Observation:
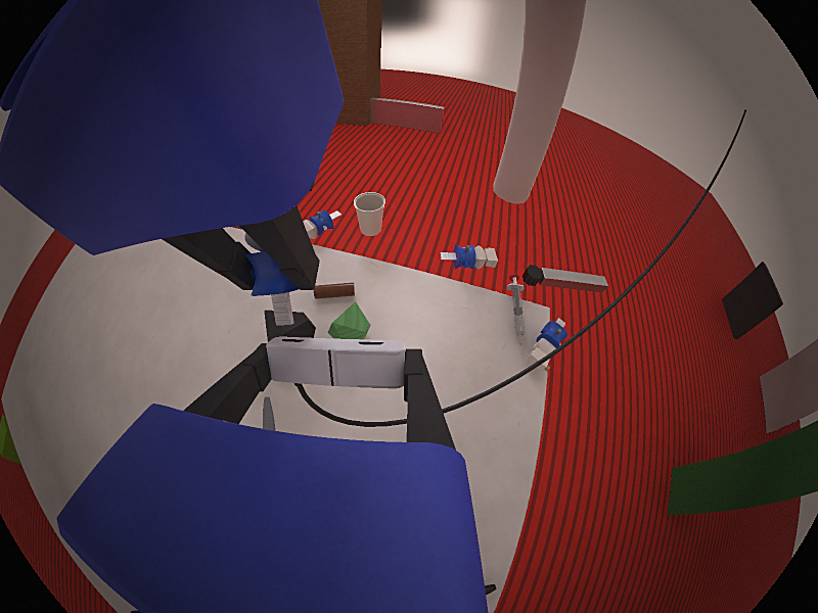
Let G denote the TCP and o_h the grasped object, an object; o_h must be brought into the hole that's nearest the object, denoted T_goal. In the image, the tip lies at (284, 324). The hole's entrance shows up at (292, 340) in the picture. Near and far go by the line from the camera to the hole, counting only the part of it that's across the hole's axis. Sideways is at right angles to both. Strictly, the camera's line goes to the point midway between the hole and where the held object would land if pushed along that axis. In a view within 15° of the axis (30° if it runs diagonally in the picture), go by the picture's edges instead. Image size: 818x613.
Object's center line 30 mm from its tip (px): (275, 267)
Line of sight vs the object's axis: 76.1 degrees
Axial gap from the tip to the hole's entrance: 8.3 mm
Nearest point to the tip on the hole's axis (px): (290, 325)
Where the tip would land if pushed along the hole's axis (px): (285, 339)
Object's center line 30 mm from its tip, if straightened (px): (280, 267)

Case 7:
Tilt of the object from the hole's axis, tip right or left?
Right

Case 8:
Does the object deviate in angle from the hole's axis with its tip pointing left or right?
Right

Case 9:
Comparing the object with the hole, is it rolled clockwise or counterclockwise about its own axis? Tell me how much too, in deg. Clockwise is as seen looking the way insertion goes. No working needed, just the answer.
Clockwise, 4.0 degrees

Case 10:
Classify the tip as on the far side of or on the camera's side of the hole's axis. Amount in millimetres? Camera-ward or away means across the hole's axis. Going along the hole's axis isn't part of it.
Far side, 3.0 mm
